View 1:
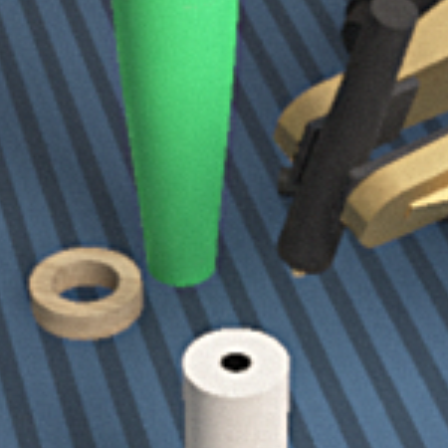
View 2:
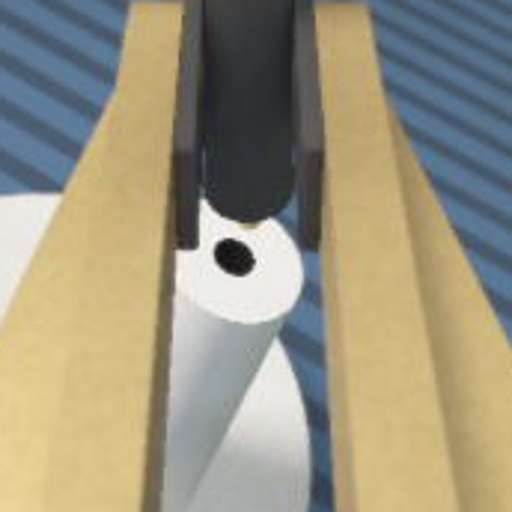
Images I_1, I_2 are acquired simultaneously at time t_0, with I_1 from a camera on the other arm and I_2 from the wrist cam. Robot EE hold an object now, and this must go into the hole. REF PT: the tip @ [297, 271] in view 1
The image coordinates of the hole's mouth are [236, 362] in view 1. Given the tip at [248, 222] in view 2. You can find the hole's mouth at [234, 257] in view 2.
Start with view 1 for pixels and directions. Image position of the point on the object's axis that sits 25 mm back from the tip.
[337, 164]
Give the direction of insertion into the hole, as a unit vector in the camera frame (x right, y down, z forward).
[0.01, 0.72, 0.69]
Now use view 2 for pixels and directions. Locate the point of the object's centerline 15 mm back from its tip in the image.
[248, 113]
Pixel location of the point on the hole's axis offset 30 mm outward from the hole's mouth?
[323, 67]
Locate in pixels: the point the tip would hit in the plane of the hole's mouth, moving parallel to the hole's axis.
[202, 321]
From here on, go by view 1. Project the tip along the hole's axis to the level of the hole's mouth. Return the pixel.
[295, 350]
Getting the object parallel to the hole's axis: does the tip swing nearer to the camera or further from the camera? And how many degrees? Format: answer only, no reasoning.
14° nearer
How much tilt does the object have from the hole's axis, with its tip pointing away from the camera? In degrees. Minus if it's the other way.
14
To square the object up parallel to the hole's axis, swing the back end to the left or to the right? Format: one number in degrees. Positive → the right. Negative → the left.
-12
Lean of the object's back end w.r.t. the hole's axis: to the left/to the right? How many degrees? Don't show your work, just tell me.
12° right
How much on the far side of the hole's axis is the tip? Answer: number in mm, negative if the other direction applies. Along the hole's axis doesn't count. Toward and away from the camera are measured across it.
3.1
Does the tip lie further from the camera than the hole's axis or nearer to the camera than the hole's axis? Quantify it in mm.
3.1 mm further
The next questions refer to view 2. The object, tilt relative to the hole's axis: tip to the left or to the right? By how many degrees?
17° right
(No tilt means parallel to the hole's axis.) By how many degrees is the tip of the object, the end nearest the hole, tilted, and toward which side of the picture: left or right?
17° to the right
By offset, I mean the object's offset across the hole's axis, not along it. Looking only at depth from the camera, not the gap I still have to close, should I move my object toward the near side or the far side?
Toward the far side.
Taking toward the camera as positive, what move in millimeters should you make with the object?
-9.9 mm
